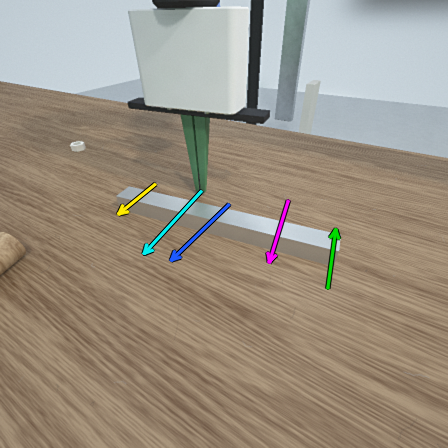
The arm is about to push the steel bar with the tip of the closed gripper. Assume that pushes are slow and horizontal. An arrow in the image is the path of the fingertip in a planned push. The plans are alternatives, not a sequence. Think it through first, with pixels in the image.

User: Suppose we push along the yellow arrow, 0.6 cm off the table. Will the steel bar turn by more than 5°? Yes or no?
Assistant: Center of mass: (216, 220)
Path: (154, 184) to (118, 213)
Looking along the push, its line passes 8.8 cm right of the center of mass.
Pushing on the right turns it counterclockwise.
Answer: Yes

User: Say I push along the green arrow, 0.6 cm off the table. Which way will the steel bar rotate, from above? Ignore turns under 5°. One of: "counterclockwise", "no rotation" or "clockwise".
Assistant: Center of mass: (216, 220)
Path: (327, 288) to (335, 229)
Looking along the push, its line passes 9.6 cm right of the center of mass.
Pushing on the right turns it counterclockwise.
Answer: counterclockwise

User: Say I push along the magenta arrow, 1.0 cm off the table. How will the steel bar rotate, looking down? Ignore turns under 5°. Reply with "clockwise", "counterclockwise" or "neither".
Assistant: Center of mass: (216, 220)
Path: (288, 201) to (269, 261)
Looking along the push, its line passes 5.3 cm left of the center of mass.
Pushing on the left turns it clockwise.
Answer: clockwise
